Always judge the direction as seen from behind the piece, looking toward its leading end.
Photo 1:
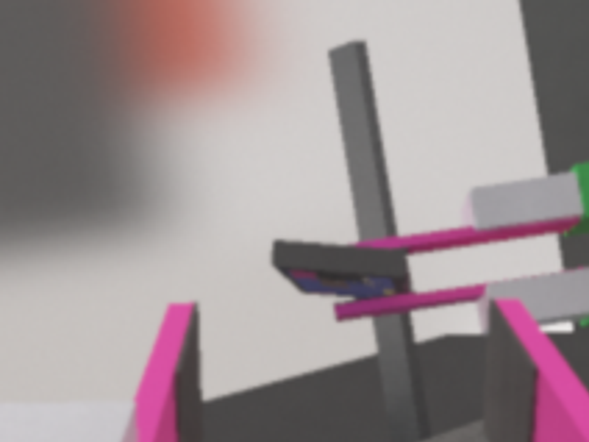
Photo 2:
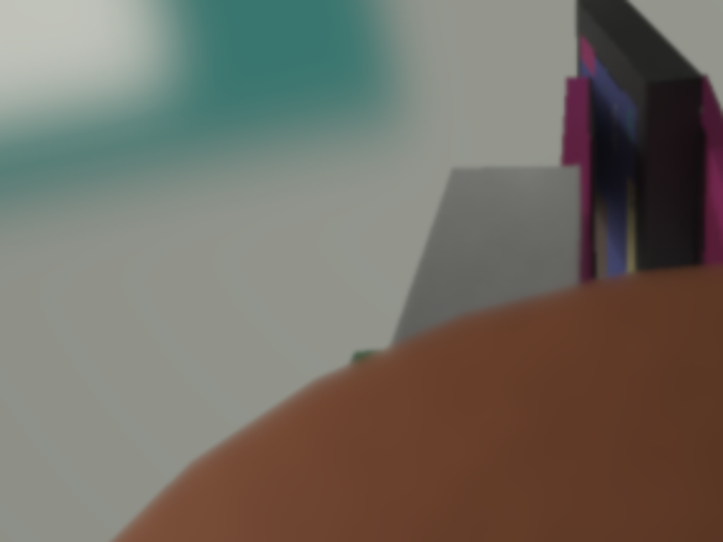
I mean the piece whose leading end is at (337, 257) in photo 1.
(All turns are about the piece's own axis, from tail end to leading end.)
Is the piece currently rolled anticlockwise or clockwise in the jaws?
Anticlockwise
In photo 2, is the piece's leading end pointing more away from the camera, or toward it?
Away
